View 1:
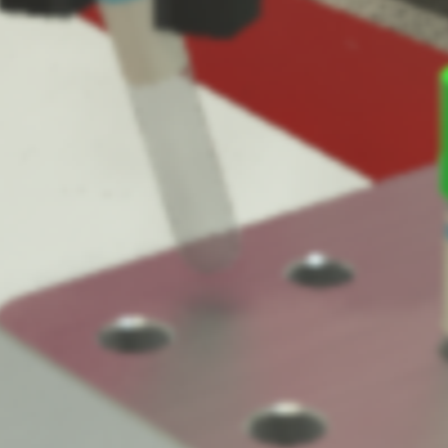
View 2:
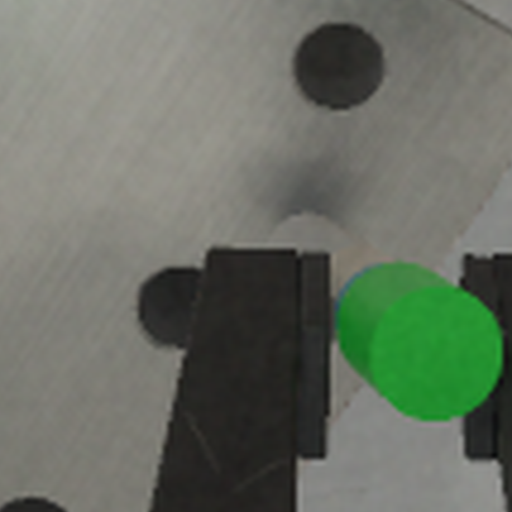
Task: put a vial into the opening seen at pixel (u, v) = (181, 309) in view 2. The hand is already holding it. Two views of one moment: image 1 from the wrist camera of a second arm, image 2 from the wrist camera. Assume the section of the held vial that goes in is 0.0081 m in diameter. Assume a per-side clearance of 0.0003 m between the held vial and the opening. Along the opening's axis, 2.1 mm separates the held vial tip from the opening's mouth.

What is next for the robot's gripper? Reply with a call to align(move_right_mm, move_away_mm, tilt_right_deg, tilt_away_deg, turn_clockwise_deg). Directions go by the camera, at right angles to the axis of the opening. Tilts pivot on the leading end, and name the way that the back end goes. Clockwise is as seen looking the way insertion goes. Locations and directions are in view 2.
align(-11.1, 7.8, -8, 17, 0)
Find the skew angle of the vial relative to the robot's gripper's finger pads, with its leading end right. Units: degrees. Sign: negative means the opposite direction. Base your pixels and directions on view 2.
-9
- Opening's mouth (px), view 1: (320, 272)
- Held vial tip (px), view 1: (216, 266)
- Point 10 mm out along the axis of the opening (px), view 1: (321, 199)
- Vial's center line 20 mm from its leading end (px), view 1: (176, 136)
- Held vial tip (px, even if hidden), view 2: (301, 251)
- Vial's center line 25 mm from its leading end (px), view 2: (347, 286)
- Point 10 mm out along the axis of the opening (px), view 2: (176, 355)
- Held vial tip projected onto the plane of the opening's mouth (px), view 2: (301, 242)
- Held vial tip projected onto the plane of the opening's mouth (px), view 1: (216, 281)
